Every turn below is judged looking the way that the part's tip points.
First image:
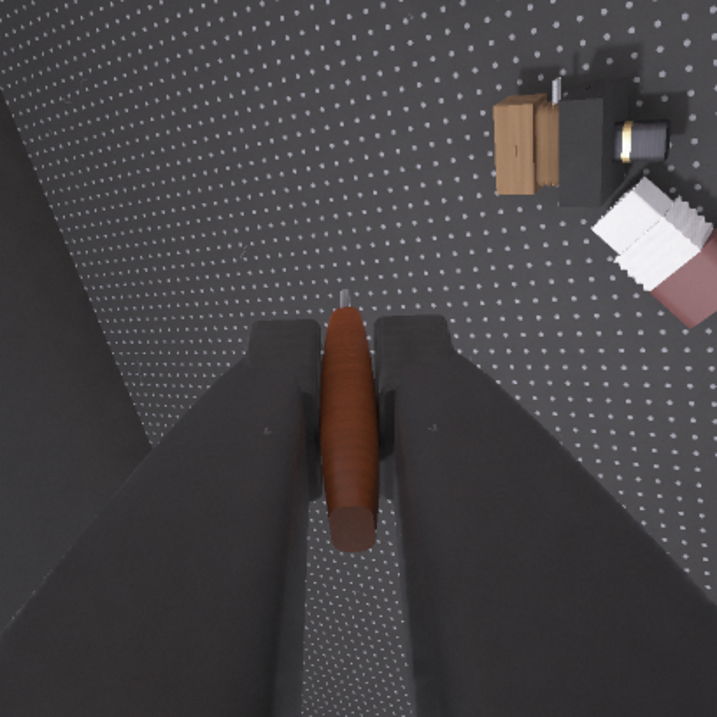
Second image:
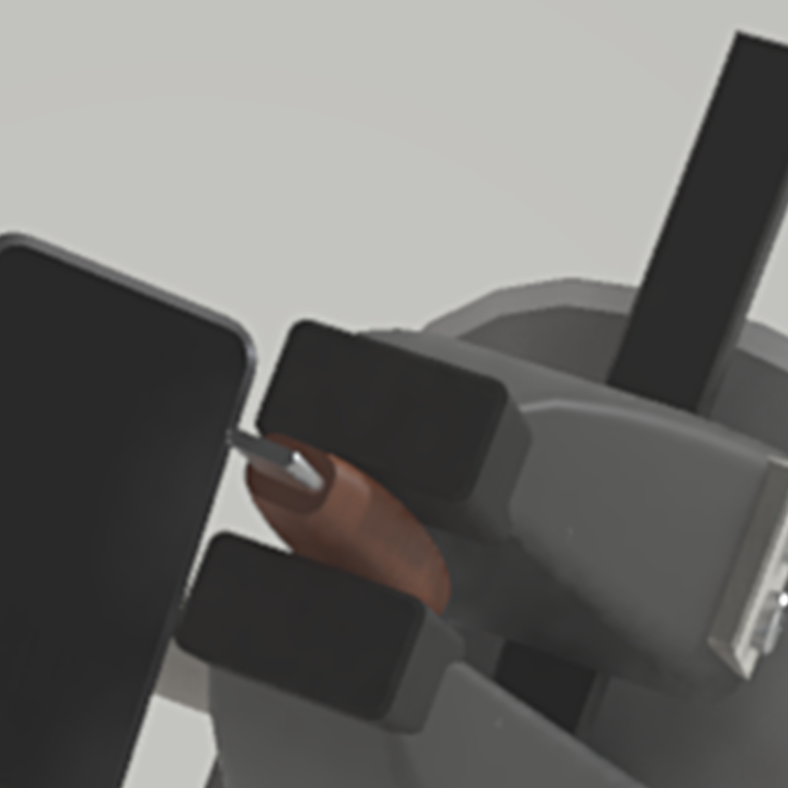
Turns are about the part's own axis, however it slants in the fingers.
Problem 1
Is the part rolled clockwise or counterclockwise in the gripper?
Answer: counterclockwise
